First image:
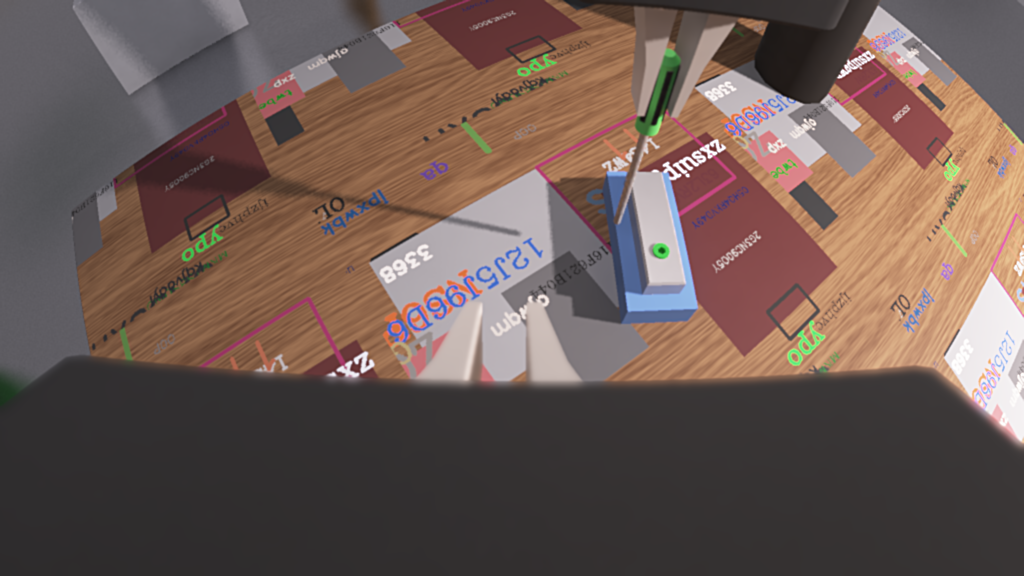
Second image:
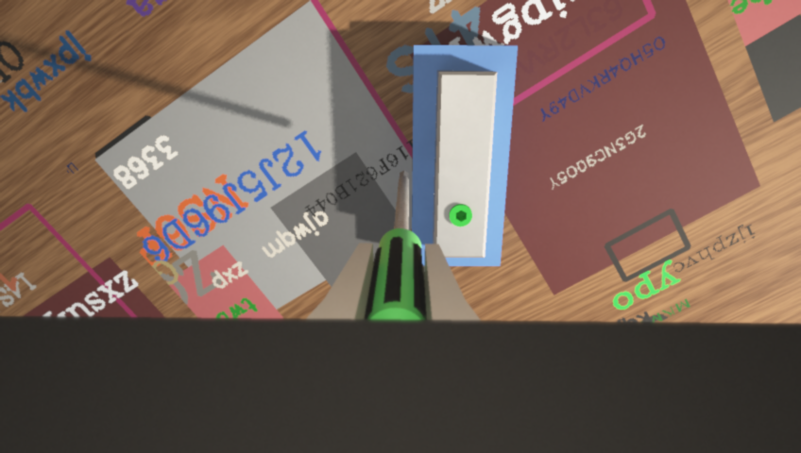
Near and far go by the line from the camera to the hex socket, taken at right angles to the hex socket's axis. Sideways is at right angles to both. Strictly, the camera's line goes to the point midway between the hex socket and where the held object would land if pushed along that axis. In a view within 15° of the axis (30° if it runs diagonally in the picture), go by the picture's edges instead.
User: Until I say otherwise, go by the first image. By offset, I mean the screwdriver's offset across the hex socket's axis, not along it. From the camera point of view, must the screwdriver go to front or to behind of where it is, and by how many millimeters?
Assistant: To front, 5 mm
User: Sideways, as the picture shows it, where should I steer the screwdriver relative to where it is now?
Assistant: Further right
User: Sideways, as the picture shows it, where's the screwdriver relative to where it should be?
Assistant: Too far left
